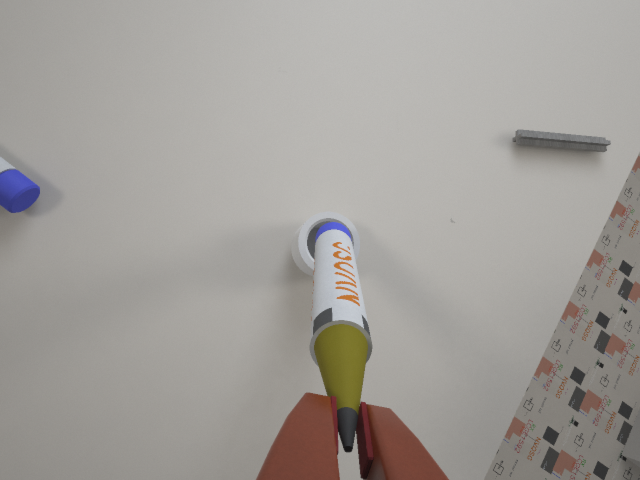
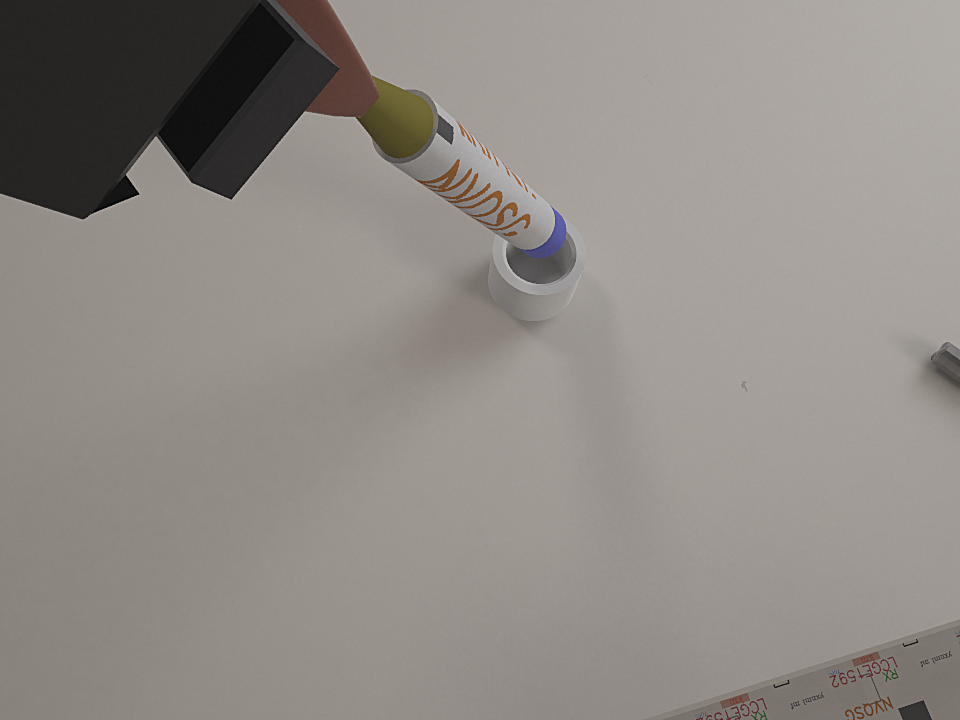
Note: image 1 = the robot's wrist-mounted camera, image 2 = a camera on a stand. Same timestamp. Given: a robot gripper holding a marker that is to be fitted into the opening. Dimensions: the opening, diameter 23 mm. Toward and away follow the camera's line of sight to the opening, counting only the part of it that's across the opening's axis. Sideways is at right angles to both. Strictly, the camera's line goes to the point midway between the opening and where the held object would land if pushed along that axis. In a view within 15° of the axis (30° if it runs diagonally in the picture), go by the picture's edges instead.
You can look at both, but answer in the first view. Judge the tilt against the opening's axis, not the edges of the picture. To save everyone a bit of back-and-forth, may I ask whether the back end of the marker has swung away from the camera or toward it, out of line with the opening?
Toward

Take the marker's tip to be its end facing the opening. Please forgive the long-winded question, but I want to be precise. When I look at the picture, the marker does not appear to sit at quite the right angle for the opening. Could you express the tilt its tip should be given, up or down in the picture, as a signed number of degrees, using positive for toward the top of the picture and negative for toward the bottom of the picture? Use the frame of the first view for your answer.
-17°

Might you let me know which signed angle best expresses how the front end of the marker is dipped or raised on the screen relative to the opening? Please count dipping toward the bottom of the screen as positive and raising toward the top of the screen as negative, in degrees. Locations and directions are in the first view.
-17°

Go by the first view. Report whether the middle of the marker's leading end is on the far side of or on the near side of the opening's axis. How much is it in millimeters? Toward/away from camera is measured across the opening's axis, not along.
0.5 mm to the near side
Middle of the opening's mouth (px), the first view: [329, 242]
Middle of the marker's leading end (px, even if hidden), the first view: [333, 238]
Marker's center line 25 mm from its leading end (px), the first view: [334, 256]
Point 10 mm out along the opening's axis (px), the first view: [334, 240]
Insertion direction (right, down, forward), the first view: [-0.23, 0.13, 0.96]
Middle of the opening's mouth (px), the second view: [539, 252]
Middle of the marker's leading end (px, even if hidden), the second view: [542, 233]
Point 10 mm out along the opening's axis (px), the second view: [543, 237]
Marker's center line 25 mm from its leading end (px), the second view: [515, 212]
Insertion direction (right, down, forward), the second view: [-0.04, 0.33, 0.94]
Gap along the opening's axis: 10.6 mm
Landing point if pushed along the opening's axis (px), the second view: [538, 248]
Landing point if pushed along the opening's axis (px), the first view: [327, 241]

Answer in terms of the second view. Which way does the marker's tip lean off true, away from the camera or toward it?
Away

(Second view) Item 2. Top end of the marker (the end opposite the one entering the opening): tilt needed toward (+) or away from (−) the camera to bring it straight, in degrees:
-20°
